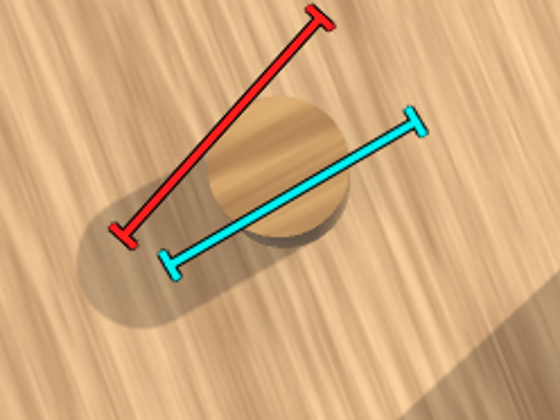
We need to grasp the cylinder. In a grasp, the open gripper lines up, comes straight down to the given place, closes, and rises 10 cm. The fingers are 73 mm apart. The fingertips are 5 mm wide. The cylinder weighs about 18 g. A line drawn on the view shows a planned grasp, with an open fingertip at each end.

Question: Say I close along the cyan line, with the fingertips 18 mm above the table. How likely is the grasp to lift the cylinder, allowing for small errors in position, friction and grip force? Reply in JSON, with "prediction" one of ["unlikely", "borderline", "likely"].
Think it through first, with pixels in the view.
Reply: Open fingertips: [169, 265] and [415, 121]
Way in: clear.
The fingers overlap it by 13 mm from their tips.
Width at the pads: 33 mm
Once gripped, the pads press on it about 10° from head-on.
Weight: about 18 g
Center of mass: [282, 175], 6 mm horizontally from the middle of where it's gripped
The pads can hold that.
Answer: {"prediction": "likely"}
